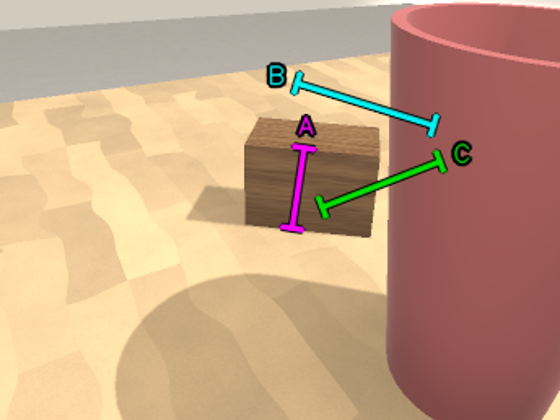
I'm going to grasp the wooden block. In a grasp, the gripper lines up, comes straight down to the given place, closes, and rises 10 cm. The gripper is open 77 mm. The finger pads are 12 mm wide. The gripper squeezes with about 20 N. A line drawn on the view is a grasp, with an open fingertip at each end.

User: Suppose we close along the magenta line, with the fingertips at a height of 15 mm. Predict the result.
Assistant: It's held firmly, and lifts cleanly.
